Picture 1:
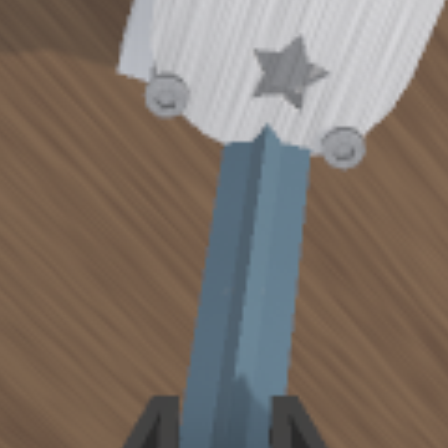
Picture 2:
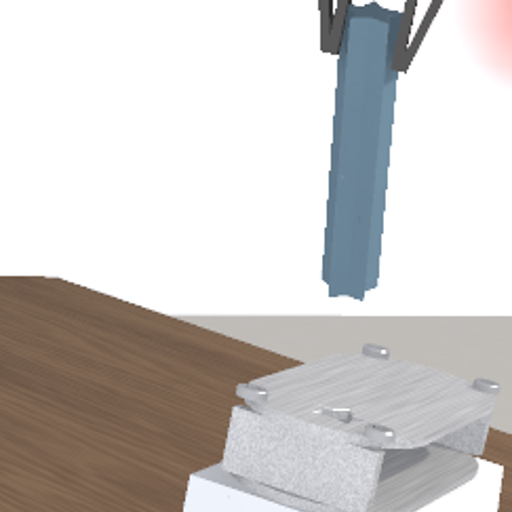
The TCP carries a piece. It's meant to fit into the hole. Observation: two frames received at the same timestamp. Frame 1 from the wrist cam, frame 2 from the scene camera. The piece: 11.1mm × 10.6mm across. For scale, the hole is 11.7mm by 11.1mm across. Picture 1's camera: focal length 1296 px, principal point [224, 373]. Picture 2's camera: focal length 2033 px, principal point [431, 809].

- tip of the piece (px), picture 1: [267, 154]
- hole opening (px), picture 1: [287, 74]
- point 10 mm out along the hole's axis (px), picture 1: [289, 104]
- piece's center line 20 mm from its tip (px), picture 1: [251, 275]
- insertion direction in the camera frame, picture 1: [0.00, -0.60, 0.80]
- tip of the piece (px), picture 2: [348, 288]
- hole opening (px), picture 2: [338, 414]
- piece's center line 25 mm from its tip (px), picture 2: [358, 166]
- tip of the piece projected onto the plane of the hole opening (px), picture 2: [321, 410]
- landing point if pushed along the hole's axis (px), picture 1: [263, 75]
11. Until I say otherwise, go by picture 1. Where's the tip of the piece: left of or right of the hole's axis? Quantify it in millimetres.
3 mm left
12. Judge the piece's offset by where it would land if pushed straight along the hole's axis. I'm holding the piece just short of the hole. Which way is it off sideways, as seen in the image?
Left.
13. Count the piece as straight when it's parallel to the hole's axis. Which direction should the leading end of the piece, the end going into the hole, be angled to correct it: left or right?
left
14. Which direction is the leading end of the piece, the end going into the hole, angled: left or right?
right
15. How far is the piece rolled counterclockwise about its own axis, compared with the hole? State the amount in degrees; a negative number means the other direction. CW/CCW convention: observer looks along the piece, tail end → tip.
+18
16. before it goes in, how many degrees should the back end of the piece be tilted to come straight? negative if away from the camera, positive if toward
+18°
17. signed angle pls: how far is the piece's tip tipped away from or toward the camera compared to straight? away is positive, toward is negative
-18°
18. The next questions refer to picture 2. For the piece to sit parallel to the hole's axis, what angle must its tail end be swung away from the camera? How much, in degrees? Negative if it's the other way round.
+18
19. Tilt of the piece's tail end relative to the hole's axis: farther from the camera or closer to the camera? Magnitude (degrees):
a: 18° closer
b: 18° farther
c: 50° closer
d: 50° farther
a
